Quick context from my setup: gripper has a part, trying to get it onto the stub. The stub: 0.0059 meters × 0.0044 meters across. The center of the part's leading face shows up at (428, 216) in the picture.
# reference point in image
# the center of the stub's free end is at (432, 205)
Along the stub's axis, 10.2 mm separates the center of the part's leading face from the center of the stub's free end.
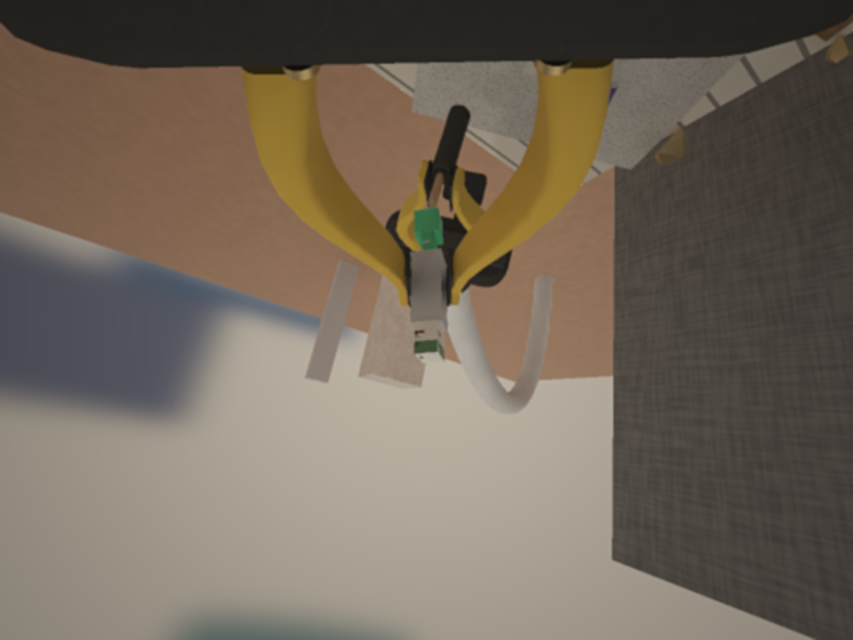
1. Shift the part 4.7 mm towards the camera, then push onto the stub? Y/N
No. That move goes the wrong way. Tilt the part's tail end 15° left and 4° away from the camera, pivoting on its leading end. Turn it 11° clockwise, as seen from its tail end. Move the part 4.7 mm away from the camera. Then slide it straight on.
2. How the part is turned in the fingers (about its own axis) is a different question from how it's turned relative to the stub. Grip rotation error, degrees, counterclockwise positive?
+11°
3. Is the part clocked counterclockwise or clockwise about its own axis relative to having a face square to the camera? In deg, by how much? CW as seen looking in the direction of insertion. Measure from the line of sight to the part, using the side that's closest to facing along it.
counterclockwise, 11°
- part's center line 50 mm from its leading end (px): (429, 312)
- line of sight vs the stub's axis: 54°
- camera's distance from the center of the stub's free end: 18.9 cm
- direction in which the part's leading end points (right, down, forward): [-0.01, -0.94, 0.35]
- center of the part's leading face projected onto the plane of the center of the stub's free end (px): (433, 199)
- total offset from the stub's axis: 4.7 mm
